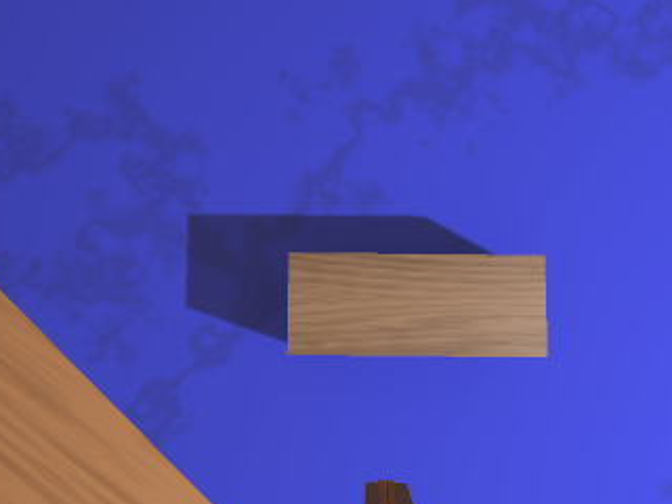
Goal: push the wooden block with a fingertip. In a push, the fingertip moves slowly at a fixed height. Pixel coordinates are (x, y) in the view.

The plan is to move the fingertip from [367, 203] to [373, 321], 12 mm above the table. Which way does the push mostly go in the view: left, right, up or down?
down

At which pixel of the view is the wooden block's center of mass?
[409, 304]

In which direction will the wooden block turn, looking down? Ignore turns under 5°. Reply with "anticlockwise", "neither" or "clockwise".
anticlockwise
